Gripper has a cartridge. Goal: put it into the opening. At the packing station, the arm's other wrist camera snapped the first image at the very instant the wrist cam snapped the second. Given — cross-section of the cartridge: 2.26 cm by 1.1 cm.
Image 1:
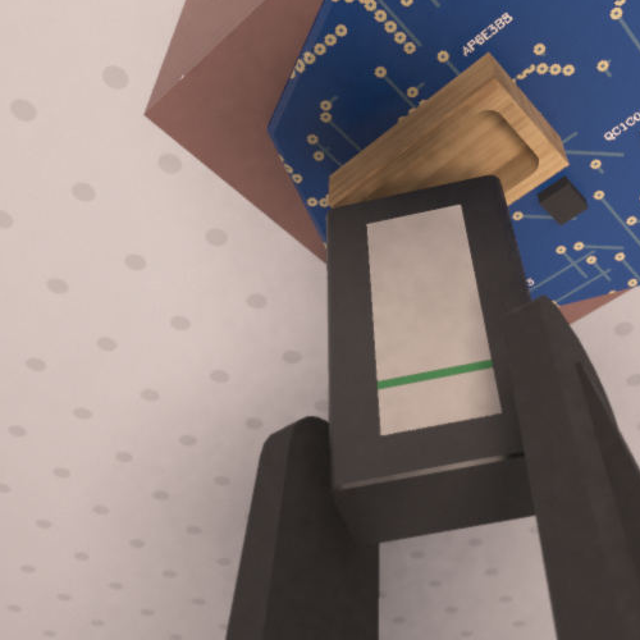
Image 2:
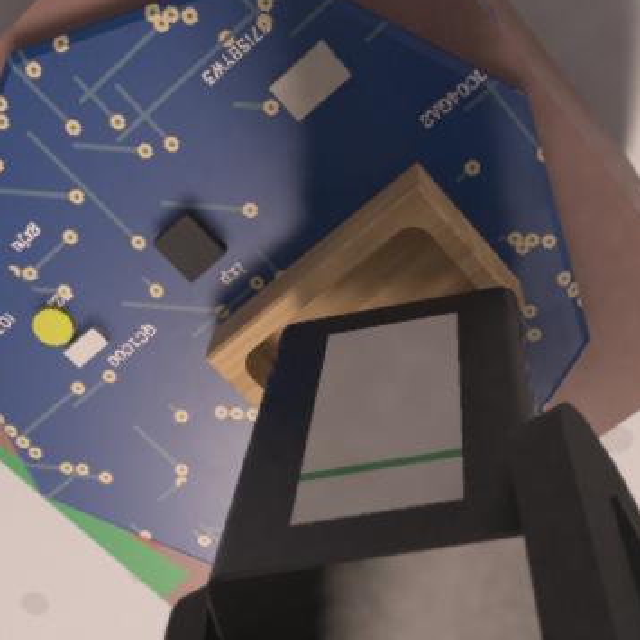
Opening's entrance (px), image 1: [447, 186]
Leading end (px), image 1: [418, 223]
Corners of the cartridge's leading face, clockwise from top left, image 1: [322, 208], [499, 170], [509, 237], [345, 271]
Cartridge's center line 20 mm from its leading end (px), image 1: [433, 333]
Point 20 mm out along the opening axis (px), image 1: [459, 284]
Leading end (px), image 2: [405, 356]
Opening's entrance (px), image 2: [363, 335]
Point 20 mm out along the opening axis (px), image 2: [359, 432]
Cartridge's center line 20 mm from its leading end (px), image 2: [399, 458]
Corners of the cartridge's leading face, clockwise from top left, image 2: [276, 324], [514, 281], [532, 388], [303, 425]
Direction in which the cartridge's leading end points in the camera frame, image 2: [0.05, -0.48, 0.88]
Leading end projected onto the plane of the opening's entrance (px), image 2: [404, 327]
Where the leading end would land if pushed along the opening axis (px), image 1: [416, 192]

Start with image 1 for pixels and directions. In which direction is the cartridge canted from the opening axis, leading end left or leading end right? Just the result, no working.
Left

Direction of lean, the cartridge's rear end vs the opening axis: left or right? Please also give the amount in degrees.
2° right

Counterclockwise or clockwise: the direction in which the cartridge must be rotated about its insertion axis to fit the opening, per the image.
counterclockwise

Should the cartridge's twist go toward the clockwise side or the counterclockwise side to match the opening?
counterclockwise

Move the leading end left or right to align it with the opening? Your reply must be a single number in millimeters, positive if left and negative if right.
-4

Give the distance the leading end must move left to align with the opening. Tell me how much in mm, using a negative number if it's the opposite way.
-4

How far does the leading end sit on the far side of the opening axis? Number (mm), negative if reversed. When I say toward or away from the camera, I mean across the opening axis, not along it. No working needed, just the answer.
0

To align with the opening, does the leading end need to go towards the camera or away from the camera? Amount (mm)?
0 mm

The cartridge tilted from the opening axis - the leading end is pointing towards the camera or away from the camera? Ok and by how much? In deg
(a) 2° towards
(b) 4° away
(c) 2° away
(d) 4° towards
a

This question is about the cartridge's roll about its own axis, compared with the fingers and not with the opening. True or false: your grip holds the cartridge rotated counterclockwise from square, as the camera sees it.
False

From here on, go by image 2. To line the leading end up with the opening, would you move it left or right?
Left

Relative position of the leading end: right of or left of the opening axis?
Right
